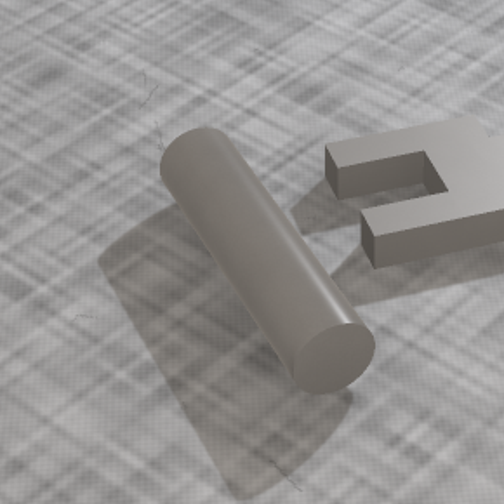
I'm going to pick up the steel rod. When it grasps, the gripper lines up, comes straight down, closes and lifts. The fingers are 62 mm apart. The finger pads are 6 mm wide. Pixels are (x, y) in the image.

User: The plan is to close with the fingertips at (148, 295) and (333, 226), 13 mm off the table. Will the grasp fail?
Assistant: No.
